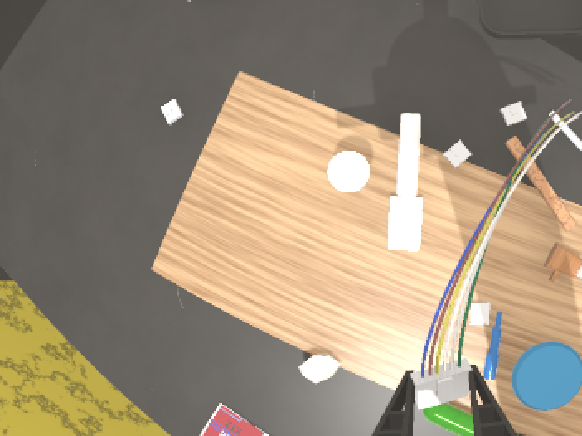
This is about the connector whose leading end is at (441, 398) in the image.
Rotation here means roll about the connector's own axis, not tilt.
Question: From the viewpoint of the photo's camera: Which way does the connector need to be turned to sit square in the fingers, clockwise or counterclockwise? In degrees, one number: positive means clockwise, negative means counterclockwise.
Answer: 16
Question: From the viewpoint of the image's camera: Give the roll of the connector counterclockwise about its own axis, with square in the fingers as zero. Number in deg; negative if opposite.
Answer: 16
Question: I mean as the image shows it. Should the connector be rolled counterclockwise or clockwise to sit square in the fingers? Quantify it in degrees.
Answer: clockwise, 16 degrees
